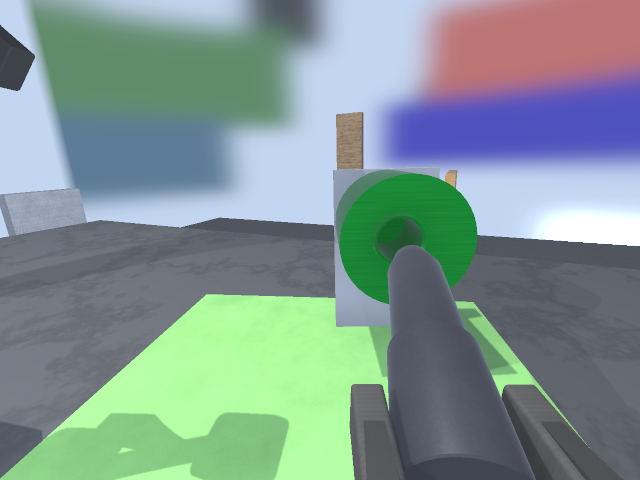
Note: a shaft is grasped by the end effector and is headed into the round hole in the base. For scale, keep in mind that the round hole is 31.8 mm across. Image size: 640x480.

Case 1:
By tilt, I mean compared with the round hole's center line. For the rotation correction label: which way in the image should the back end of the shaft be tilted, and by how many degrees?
Right, 9°

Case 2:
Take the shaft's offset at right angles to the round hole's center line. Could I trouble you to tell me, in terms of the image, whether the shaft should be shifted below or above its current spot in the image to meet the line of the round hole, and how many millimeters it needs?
Above, 8.1 mm

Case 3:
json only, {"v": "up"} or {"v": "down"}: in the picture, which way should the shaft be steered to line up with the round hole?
{"v": "up"}

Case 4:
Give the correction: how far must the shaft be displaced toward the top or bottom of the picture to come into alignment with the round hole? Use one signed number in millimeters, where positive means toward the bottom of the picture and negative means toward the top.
-8.1 mm

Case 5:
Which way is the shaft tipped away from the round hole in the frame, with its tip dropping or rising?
rising

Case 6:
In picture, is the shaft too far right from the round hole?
Yes

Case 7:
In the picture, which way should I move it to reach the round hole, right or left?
left

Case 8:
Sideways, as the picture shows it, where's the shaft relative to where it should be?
Too far right
